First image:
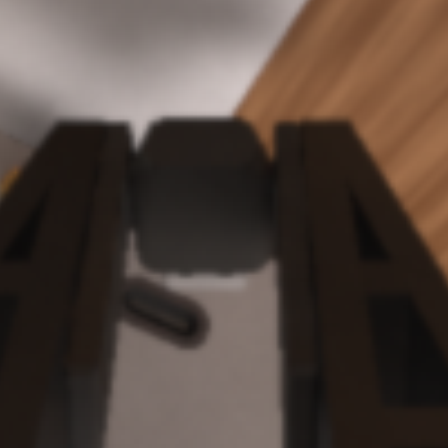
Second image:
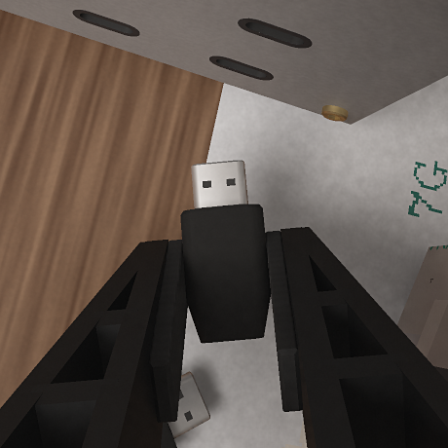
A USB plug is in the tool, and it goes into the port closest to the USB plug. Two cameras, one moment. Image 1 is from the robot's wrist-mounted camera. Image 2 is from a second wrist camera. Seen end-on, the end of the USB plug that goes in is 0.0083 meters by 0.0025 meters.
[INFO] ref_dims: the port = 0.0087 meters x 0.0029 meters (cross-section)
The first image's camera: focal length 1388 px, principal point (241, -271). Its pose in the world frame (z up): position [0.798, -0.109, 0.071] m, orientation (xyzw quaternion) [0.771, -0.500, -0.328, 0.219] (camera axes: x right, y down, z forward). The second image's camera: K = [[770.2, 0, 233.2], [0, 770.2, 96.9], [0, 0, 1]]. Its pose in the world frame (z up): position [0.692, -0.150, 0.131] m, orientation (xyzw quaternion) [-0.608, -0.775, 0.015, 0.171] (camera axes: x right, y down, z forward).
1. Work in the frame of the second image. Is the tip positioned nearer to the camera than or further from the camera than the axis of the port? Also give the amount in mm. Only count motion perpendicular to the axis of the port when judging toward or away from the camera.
Nearer, 1.8 mm
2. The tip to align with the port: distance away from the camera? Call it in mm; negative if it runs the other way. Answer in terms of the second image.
1.8
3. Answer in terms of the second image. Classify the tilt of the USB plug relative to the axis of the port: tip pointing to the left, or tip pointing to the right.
Left
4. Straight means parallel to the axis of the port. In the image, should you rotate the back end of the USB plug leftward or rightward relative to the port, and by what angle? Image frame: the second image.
Leftward, 20°
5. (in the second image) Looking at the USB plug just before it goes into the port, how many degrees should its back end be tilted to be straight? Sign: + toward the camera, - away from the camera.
+3°
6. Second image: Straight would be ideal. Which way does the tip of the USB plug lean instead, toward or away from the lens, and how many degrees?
Toward the lens, 3°
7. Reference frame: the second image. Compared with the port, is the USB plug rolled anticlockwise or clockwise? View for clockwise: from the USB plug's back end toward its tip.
Anticlockwise
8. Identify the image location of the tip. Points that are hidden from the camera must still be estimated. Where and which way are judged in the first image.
(206, 278)
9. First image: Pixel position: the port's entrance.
(161, 312)
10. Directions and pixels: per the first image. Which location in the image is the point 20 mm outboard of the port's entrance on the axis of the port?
(222, 248)
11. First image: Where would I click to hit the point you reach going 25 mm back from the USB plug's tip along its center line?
(200, 148)
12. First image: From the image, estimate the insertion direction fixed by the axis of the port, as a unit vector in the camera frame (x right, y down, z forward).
[-0.33, 0.61, 0.72]
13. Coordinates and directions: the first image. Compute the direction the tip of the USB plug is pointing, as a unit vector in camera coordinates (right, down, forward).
[0.00, 0.71, 0.71]
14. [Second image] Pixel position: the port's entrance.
(241, 68)
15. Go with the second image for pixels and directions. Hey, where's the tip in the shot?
(217, 162)
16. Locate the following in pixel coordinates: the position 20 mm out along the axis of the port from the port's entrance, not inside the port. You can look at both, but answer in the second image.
(209, 185)
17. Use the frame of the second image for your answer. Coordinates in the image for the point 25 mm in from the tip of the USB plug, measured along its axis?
(231, 330)
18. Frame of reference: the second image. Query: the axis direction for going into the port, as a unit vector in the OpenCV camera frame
[0.25, -0.92, 0.29]
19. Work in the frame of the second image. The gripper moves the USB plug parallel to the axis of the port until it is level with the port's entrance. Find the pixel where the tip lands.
(243, 65)
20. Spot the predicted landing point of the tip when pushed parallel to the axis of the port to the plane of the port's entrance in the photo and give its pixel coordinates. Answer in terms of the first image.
(156, 329)
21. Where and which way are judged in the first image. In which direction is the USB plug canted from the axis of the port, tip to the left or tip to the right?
Right
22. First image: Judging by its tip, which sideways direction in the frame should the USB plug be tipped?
Left
